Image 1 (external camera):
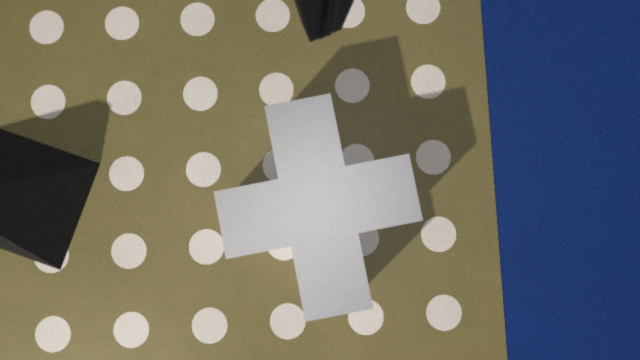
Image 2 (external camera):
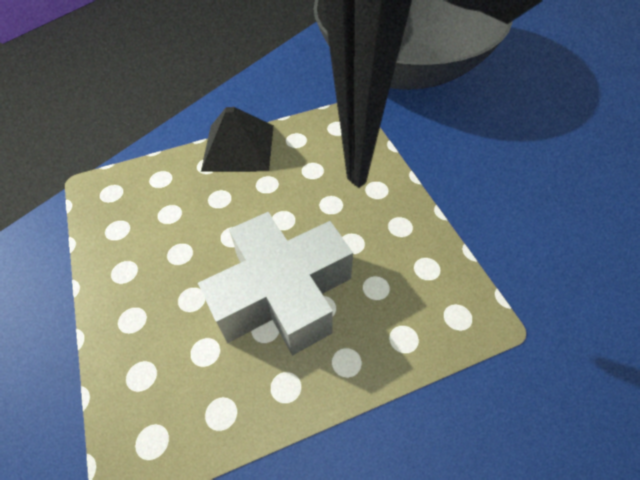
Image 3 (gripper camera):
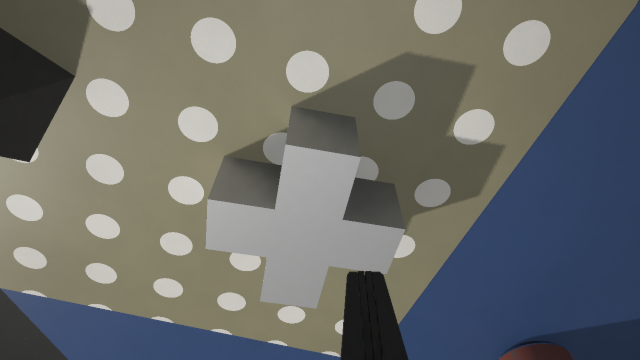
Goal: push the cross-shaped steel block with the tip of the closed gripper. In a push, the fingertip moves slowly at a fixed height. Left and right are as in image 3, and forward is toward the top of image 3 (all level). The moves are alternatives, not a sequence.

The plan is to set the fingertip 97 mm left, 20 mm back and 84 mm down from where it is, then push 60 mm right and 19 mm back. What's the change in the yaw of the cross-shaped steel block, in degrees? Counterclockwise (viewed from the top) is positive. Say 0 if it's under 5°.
0

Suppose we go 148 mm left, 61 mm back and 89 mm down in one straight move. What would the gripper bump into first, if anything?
Nothing

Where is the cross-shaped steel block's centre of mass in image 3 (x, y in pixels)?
(304, 214)

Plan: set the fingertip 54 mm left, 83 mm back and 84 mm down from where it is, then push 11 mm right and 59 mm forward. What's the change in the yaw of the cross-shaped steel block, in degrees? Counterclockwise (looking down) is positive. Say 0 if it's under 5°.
-36

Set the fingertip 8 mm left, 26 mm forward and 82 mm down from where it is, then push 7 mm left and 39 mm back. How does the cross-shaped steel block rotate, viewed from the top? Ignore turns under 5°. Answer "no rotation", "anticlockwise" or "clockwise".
no rotation

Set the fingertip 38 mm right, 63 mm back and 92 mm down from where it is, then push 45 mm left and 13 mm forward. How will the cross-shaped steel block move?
It slides along with almost no turn.

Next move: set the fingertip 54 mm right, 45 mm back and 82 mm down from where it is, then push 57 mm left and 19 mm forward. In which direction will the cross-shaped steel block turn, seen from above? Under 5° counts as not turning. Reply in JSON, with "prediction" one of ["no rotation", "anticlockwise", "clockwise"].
{"prediction": "anticlockwise"}

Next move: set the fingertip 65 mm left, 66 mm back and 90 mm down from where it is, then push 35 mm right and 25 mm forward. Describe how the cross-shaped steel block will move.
It slides, and turns clockwise by about 15° (seen from above).

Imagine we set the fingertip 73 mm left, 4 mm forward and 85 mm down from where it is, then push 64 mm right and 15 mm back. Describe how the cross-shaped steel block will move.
It slides, and turns clockwise by about 25° (seen from above).

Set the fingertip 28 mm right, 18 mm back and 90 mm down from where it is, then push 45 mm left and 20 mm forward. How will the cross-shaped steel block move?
It slides, and turns counterclockwise by about 25° (seen from above).
